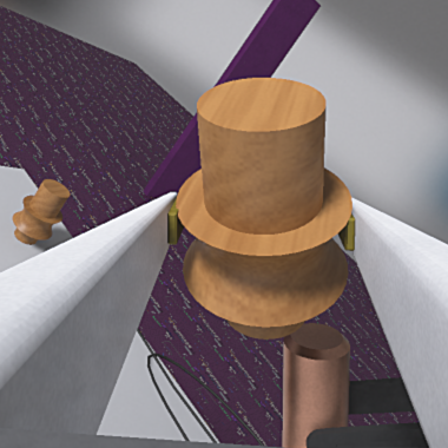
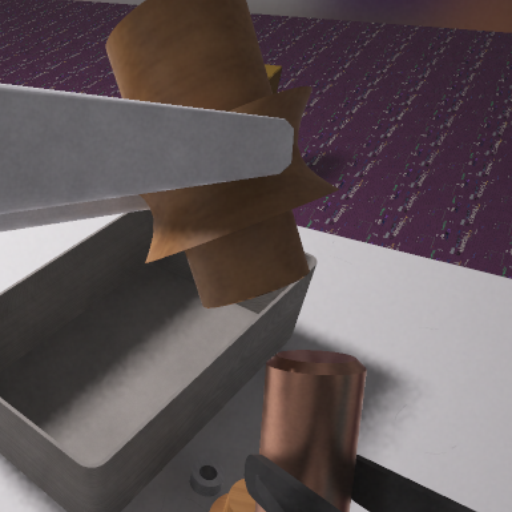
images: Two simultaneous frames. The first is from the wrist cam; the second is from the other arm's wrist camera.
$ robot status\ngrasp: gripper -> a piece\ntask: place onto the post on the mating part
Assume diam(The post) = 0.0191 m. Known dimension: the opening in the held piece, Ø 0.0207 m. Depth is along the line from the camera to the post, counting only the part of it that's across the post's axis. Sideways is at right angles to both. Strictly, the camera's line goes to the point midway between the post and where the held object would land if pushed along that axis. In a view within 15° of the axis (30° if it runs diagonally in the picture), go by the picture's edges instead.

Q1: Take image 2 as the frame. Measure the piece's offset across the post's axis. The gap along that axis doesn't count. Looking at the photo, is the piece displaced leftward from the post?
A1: Yes

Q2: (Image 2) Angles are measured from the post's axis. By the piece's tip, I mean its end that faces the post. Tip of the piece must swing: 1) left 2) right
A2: 1

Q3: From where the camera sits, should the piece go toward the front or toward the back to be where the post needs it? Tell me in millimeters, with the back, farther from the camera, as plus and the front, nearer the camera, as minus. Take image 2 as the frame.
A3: -11.1 mm

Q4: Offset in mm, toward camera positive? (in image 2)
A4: -11.1 mm
